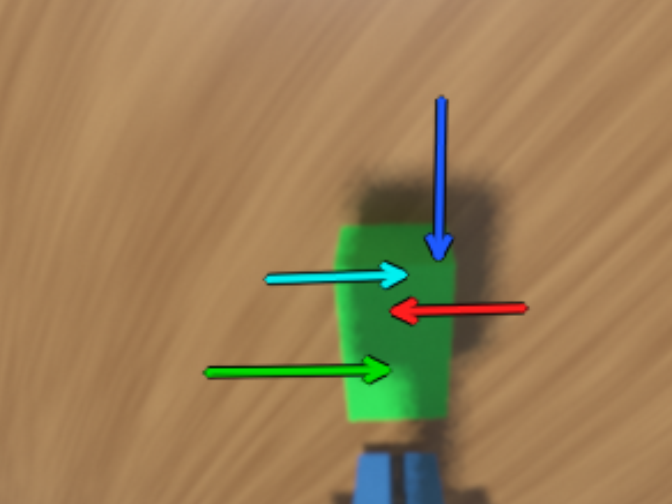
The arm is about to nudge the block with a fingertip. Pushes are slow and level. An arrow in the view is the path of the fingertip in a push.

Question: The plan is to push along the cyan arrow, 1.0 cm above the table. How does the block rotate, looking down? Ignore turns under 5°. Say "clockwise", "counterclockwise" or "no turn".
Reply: clockwise
